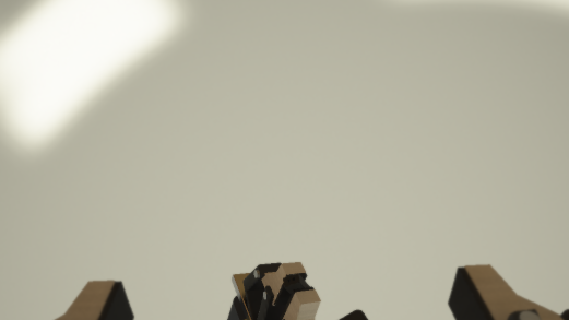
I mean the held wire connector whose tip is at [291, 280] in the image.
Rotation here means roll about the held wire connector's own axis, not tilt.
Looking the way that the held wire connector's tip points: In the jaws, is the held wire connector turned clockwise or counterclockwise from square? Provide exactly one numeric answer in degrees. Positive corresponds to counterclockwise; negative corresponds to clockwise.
14.1
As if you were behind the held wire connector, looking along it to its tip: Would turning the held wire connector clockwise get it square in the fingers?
yes
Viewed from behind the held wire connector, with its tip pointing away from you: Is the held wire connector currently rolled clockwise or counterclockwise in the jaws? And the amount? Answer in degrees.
14.1° counterclockwise
